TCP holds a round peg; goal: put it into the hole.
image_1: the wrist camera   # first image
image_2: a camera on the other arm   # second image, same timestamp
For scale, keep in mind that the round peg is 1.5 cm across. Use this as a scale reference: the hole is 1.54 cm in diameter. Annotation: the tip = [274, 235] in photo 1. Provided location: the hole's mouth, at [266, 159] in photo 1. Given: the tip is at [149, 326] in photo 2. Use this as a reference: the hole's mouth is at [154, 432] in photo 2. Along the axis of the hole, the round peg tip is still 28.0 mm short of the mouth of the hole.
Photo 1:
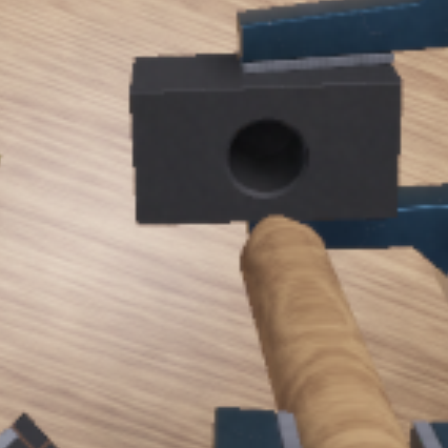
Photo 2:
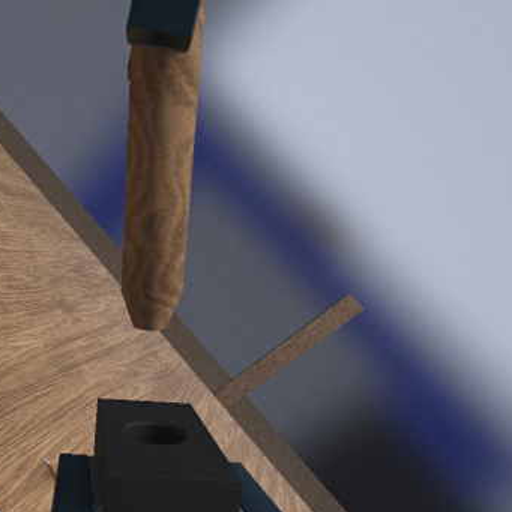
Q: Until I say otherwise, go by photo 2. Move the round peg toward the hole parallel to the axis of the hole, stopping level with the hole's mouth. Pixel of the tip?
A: [139, 430]
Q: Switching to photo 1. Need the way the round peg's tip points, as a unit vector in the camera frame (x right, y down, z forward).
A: [-0.03, -0.43, 0.90]
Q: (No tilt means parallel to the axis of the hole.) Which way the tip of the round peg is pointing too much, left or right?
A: It points too much to the left.
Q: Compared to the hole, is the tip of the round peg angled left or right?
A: Left.
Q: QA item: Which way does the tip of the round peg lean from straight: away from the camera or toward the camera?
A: The tip leans 3° toward the camera.
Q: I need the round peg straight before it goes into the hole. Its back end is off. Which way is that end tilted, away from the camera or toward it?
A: Away from the camera.
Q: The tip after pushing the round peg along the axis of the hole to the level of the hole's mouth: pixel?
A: [264, 176]
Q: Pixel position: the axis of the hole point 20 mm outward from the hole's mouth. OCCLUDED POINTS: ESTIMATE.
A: [273, 198]
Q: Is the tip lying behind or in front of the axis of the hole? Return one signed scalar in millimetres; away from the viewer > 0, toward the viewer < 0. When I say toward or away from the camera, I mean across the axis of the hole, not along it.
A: 3.8
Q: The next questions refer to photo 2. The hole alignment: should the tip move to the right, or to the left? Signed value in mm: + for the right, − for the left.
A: 3.9
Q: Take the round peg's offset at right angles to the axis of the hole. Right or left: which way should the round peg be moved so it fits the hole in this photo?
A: right
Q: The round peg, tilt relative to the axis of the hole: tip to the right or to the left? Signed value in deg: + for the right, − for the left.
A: 2
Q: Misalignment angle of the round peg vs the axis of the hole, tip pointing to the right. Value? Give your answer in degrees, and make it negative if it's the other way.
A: 2
